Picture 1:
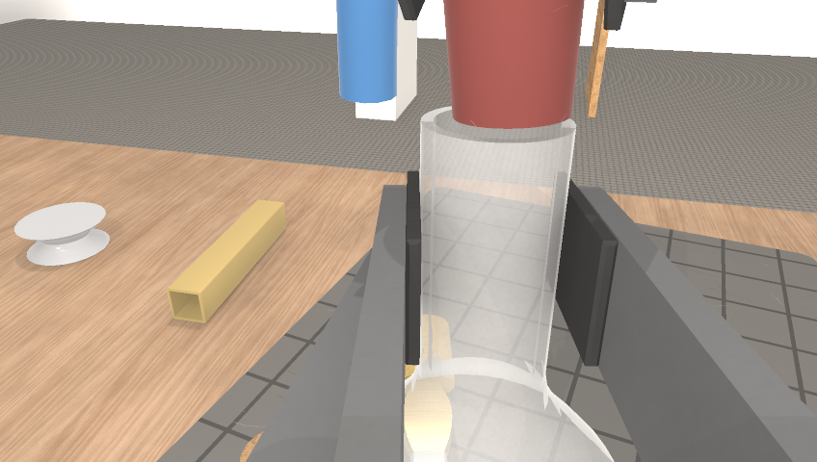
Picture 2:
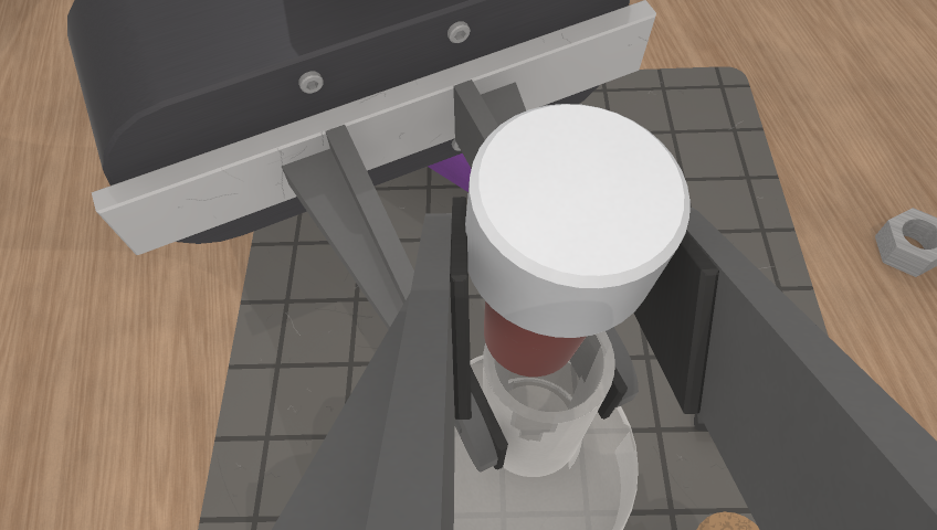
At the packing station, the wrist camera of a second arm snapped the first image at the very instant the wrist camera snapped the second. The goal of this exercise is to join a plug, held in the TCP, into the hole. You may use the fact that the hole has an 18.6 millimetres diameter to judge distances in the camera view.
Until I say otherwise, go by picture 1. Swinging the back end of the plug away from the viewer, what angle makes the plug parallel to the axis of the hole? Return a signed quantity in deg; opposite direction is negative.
-1
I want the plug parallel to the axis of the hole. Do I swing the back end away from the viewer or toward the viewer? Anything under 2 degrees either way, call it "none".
none
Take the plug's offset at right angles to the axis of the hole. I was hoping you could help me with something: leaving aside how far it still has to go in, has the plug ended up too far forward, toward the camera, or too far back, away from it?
forward
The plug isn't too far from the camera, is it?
No, it isn't.
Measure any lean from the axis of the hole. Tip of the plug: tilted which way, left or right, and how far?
4° to the right
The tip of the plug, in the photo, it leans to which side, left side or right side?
right
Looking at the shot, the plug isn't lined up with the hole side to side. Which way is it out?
Right
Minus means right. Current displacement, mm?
-1.9 mm
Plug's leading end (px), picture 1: (511, 114)
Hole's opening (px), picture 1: (497, 121)
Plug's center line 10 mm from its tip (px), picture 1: (512, 37)
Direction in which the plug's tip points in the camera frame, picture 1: [0.05, 0.92, 0.40]
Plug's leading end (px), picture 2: (530, 331)
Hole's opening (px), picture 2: (548, 358)
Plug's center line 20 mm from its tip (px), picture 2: (549, 278)
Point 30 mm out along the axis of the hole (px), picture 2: (570, 277)
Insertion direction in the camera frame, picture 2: [0.01, 0.47, 0.88]
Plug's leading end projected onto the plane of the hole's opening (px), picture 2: (529, 336)
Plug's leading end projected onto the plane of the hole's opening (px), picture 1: (510, 130)
